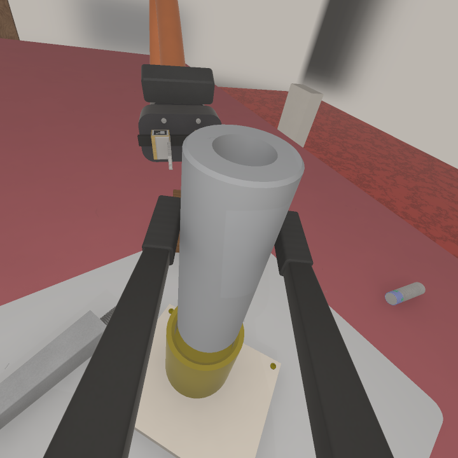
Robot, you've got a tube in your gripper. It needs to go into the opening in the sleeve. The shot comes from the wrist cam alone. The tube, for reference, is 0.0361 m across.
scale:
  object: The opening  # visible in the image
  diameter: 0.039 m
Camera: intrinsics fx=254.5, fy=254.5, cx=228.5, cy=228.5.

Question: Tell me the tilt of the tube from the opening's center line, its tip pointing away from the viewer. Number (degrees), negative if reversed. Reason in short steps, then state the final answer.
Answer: Tip at [209, 319]
50 mm back along its center line: [220, 266]
If it were straight, that would be at [223, 263]
The difference has a component of 3.1 px toward the viewer
At about 1.73 px/mm, that's 3.1 / 1.73 = 1.8 mm
Its upper end leans asin(1.8 / 50) = 2° that way, so its tip points away from the viewer
=> 2

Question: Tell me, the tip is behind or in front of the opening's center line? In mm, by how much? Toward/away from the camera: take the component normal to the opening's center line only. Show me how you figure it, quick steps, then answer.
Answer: Tip at [209, 319], opening at [206, 328]
Gap along the axis ≈ 17.7 mm
Pushed straight in, it lands at [205, 334]
Its miss has a component of 5.5 px toward the viewer
Scale that way ≈ 1.55 px/mm
Offset = 5.5 / 1.55 = 3.5 mm
=> 3.5 mm in front

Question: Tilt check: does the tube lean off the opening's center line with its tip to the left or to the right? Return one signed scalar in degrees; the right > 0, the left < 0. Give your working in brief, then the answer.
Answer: Tip at [209, 319]
50 mm back along its center line: [220, 266]
If it were straight, that would be at [223, 263]
The difference has a component of 1.9 px to the left
At about 2.27 px/mm, that's 1.9 / 2.27 = 0.8 mm
Its upper end leans asin(0.8 / 50) = 1° that way, so its tip points to the right
=> 1

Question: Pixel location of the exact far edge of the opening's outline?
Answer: [212, 302]

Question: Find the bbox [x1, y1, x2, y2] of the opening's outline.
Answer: [174, 301, 236, 361]

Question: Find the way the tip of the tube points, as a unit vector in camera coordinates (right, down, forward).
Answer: [-0.15, 0.72, 0.68]
